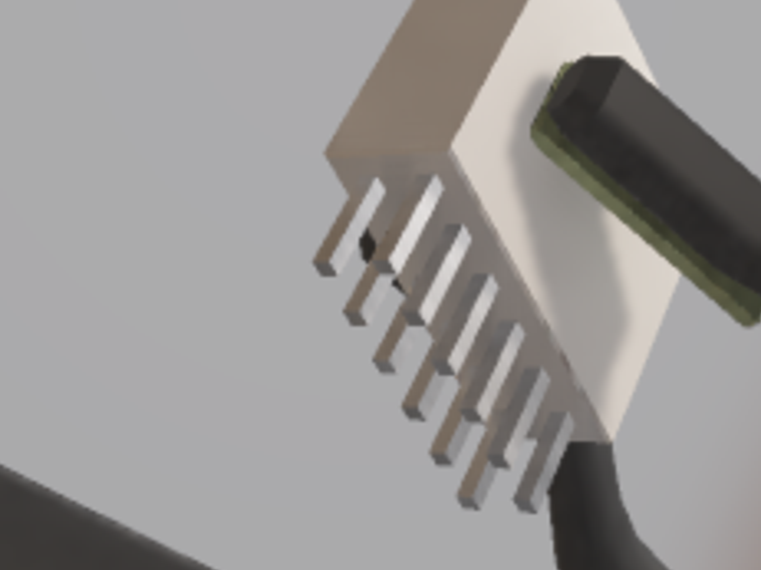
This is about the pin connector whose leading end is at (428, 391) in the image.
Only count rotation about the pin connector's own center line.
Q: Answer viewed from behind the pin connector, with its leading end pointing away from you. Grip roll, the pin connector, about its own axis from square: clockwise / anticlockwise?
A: Anticlockwise
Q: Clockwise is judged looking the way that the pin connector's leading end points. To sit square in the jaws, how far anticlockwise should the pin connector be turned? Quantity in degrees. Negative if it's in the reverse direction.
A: -27
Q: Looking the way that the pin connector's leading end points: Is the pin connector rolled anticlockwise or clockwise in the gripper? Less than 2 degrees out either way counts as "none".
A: Anticlockwise
